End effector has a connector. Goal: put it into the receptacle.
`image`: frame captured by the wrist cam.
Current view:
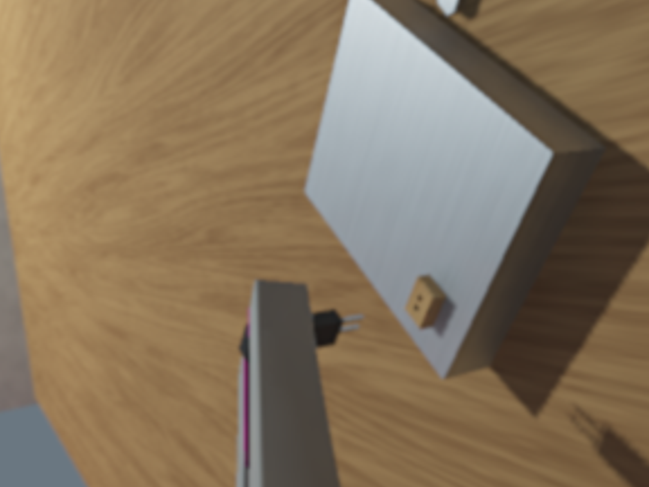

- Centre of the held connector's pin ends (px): (359, 322)
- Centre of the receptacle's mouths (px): (417, 303)
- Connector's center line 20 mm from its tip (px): (269, 339)
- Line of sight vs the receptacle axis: 55 deg
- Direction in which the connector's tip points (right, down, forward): [0.82, -0.10, 0.56]
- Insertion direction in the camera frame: [0.87, -0.14, 0.47]
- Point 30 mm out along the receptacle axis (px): (278, 331)
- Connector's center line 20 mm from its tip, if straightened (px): (264, 342)
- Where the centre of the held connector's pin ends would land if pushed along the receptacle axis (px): (408, 312)

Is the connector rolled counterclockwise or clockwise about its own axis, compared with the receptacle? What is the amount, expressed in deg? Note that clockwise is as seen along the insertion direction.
Can't tell exactly from this view: probably between 7 deg clockwise and 47 deg counterclockwise. I'd look again from closer, or from another side.

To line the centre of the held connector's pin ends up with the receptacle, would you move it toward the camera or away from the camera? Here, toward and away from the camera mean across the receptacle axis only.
Toward

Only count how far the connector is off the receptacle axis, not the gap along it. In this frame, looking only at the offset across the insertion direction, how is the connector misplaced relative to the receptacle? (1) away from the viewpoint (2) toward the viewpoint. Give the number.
1

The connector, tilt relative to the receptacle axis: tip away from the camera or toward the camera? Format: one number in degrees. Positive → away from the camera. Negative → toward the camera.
6

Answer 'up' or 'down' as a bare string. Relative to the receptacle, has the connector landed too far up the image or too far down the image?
down

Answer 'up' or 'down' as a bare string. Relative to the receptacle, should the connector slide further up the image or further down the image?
up

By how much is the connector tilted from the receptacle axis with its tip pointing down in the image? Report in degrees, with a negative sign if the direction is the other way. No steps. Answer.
1
